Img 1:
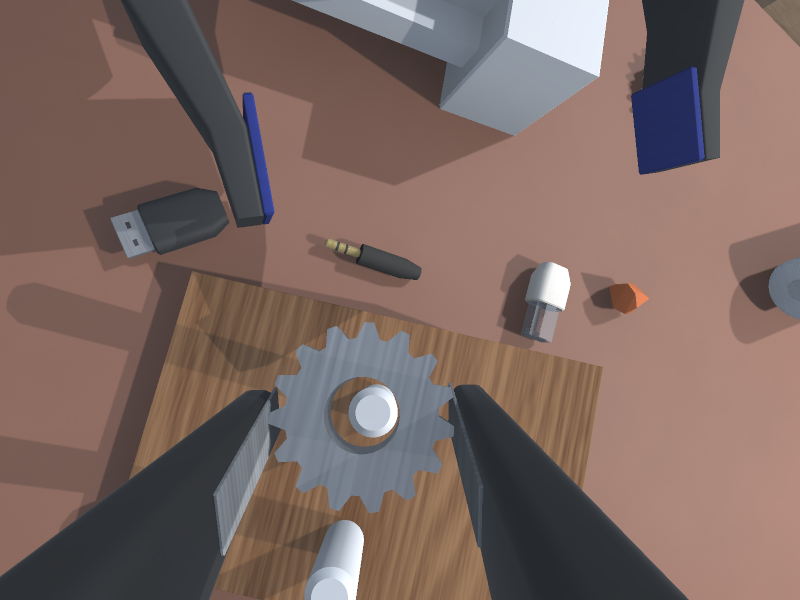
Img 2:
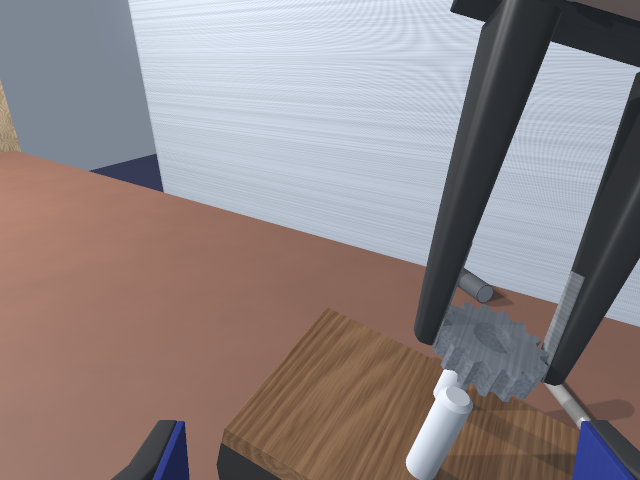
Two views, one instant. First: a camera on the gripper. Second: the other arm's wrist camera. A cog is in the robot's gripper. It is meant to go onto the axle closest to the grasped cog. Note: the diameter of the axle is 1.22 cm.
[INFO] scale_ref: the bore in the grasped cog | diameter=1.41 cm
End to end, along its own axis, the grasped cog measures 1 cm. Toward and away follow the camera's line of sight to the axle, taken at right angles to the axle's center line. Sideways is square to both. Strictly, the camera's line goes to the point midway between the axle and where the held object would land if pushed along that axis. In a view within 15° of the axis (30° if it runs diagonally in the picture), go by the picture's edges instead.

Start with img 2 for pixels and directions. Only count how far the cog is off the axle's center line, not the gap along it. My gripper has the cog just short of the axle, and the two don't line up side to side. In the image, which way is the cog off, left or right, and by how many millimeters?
Right, 1.6 mm
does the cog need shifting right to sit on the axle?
no
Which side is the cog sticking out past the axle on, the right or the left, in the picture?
right
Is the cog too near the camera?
Yes
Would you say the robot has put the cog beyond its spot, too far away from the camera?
No
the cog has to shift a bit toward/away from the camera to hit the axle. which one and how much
away, 1.4 mm
